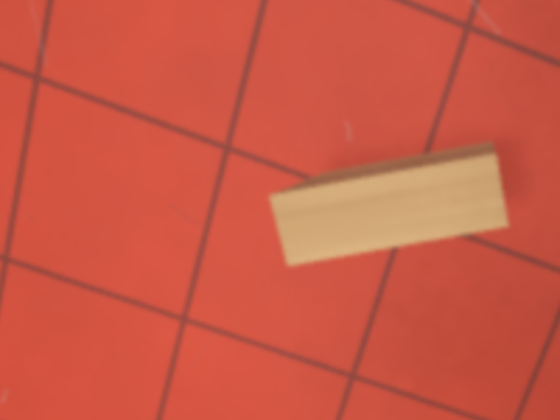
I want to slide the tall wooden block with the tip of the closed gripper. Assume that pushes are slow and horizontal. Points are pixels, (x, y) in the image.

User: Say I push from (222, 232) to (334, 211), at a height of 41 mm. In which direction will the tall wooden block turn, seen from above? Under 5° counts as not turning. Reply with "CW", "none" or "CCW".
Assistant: none
